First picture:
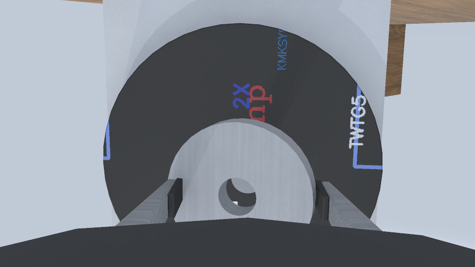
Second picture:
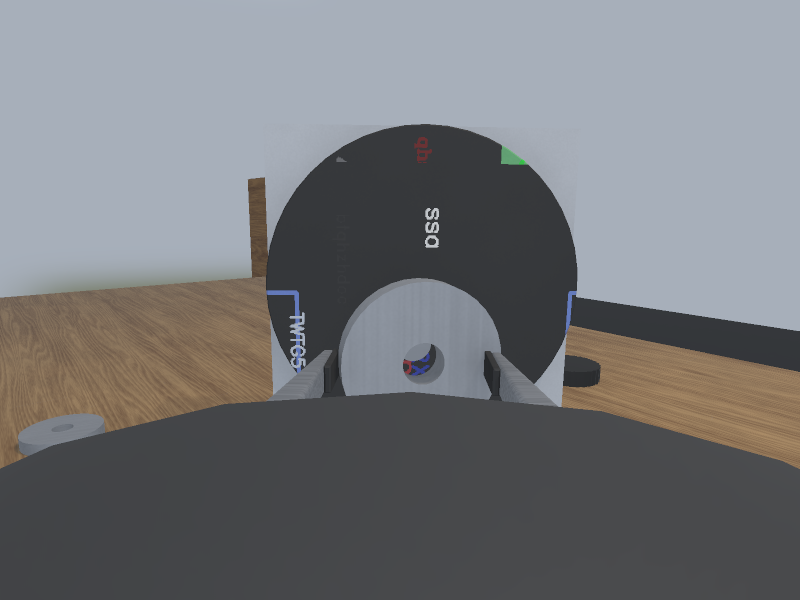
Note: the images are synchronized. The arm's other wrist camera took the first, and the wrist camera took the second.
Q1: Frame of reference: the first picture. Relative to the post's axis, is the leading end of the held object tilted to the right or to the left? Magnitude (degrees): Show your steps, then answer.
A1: Leading end at (244, 189)
10 mm back along its center line: (235, 198)
If it were straight, that would be at (241, 199)
The difference has a component of 5.7 px to the left
At about 3.4 px/mm, that's 5.7 / 3.4 = 1.7 mm
Its rear end leans asin(1.7 / 10) = 10° that way, so its leading end points to the right
Answer: Right, 10°
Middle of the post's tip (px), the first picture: (247, 177)
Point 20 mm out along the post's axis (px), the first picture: (242, 195)
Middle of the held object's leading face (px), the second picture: (416, 355)
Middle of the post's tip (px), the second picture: (413, 343)
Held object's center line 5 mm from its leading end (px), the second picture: (421, 360)
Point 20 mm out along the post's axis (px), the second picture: (418, 362)
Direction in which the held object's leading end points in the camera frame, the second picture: [-0.22, -0.17, 0.96]
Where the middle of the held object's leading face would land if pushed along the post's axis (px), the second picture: (413, 343)
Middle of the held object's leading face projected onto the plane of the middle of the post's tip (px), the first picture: (247, 177)
